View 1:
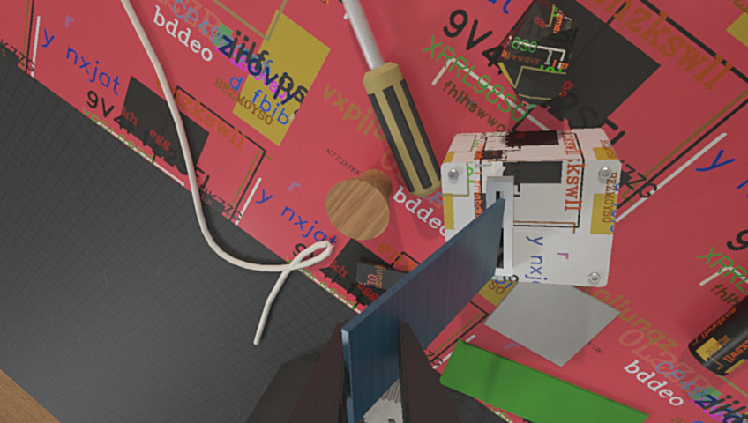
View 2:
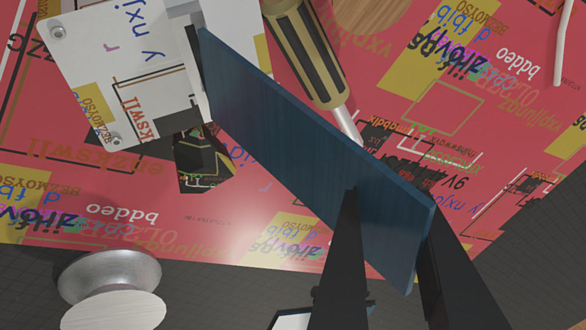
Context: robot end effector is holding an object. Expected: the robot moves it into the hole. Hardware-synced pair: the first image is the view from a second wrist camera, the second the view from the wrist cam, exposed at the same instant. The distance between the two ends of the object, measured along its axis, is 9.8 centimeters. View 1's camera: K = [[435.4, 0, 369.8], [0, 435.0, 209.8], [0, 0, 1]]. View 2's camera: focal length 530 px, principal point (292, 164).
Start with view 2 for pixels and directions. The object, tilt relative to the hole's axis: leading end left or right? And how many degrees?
22° left
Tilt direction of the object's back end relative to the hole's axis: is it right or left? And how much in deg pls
22° right
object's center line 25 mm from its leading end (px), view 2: (248, 111)
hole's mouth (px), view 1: (499, 231)
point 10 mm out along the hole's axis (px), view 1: (498, 242)
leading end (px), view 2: (207, 75)
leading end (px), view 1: (497, 237)
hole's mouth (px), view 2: (203, 71)
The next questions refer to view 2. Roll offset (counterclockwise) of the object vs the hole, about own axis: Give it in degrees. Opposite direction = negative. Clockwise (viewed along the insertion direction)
-7
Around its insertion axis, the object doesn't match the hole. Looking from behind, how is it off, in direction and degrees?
Clockwise by 7°
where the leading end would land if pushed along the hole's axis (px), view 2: (204, 69)
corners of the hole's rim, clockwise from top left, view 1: (495, 191), (503, 191), (503, 268), (496, 268)
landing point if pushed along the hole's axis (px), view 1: (498, 233)
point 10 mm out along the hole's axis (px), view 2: (209, 88)
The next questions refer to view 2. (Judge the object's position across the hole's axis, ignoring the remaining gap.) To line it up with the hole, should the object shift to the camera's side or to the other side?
the other side
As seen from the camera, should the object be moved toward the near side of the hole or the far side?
far
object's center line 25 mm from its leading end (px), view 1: (470, 263)
